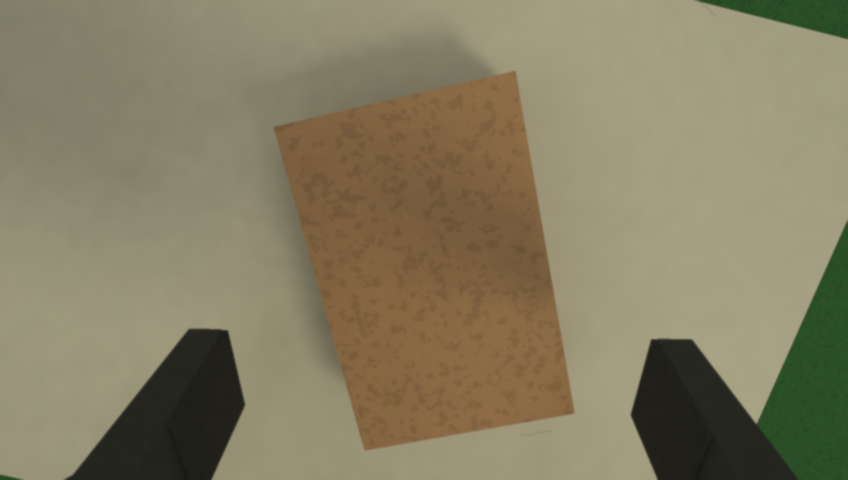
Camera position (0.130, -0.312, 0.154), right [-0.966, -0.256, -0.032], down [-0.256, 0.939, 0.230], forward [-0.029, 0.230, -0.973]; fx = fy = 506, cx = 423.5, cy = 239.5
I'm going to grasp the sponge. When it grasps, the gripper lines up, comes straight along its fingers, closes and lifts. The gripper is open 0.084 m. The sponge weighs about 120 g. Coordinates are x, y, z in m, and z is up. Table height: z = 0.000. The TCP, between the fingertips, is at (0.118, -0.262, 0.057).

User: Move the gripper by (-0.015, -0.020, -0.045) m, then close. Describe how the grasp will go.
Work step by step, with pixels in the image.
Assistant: Open fingertips: (361, 245) and (654, 250)
Their height above the table: 0.012 m
Way in: a finger hits the sponge at (351, 308).
Answer: A finger hits the sponge on the way in.

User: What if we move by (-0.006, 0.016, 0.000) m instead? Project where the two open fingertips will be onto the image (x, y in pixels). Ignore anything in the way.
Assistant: (251, 440) and (639, 451)
